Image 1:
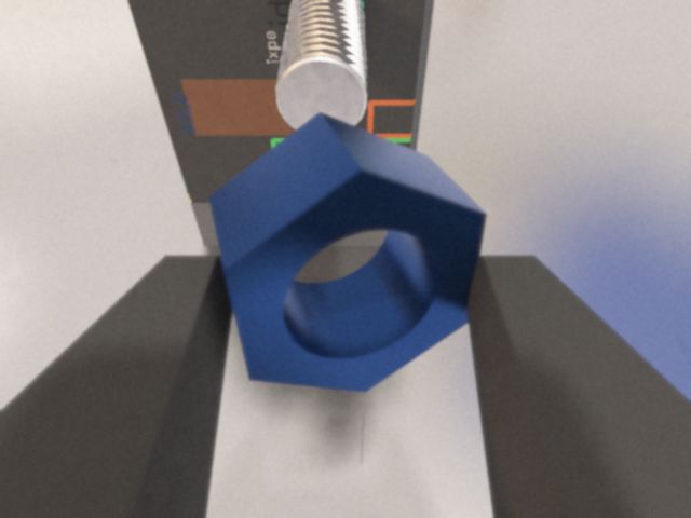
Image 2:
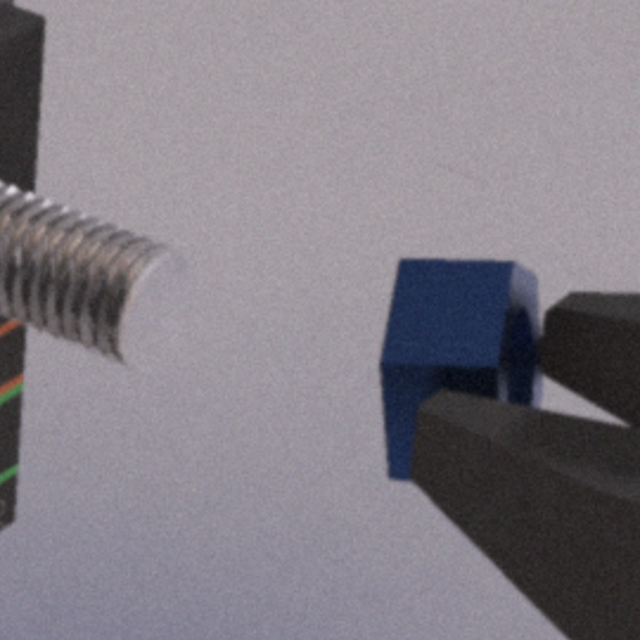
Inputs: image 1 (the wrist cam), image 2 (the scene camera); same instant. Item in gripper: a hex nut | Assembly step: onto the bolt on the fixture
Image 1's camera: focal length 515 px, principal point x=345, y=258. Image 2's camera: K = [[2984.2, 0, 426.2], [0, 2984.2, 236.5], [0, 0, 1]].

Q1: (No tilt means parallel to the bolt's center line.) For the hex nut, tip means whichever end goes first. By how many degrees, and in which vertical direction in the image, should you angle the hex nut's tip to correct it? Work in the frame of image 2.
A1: 19° up
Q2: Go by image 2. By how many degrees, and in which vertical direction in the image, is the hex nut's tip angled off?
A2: 19° down
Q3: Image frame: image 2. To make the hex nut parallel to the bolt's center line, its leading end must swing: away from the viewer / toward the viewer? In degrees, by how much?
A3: 10° away
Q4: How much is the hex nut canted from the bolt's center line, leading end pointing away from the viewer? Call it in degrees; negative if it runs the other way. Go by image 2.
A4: -10
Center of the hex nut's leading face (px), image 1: x=327, y=228
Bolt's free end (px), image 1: x=321, y=101
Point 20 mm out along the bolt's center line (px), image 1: x=316, y=177
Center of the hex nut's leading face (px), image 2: x=407, y=373
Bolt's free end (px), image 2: x=160, y=311
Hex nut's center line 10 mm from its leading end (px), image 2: x=490, y=376
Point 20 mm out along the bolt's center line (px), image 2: x=298, y=365
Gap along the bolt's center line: 33.5 mm
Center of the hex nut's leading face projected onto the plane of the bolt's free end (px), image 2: x=172, y=282
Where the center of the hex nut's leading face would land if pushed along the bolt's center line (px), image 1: x=333, y=83
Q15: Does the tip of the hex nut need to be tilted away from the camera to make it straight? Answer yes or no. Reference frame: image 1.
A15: no
